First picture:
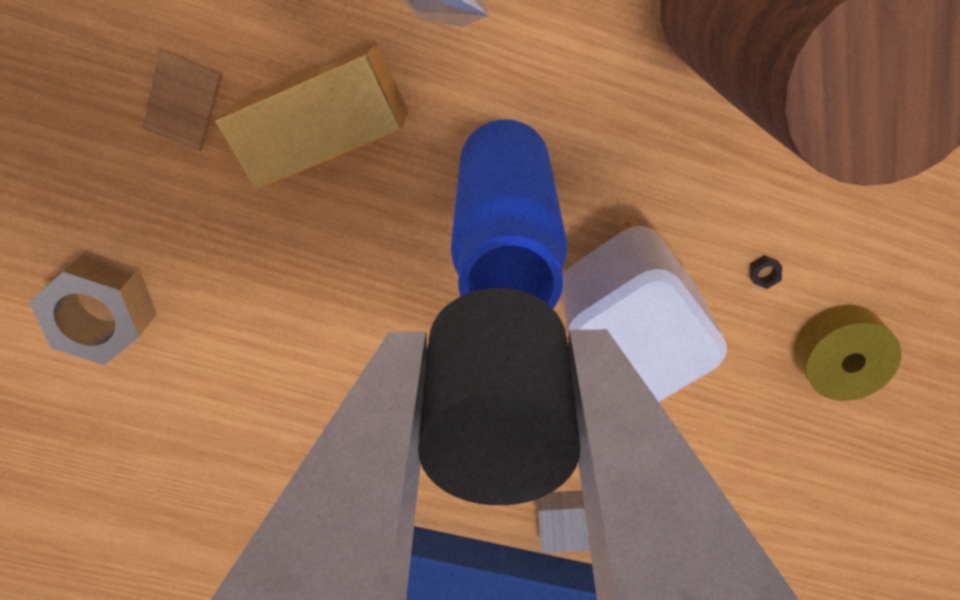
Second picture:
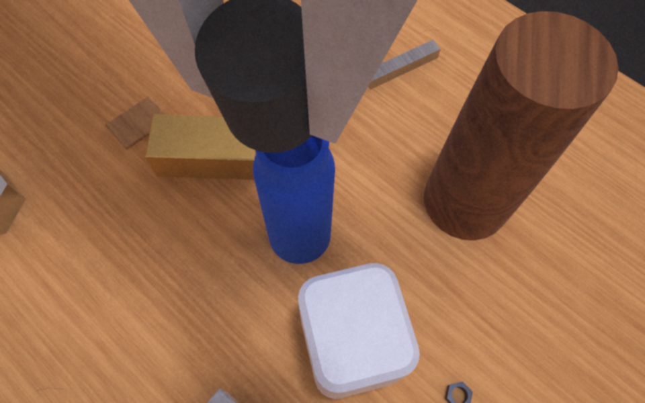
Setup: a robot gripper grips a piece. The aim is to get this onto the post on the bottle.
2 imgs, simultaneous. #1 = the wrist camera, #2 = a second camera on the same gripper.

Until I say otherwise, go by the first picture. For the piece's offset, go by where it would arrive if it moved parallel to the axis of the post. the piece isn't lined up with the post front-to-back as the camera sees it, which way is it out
back, away from the camera

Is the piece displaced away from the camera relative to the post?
Yes

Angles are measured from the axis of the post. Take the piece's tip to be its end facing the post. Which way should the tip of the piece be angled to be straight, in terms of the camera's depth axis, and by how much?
Away from the camera, 8°

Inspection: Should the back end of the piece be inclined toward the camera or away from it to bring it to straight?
The back end should be inclined 8° toward the camera.

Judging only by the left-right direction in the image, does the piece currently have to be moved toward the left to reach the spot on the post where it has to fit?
No

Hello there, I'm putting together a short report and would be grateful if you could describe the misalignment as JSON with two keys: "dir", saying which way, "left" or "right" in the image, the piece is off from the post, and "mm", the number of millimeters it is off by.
{"dir": "left", "mm": 3}

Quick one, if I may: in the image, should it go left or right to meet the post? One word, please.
right
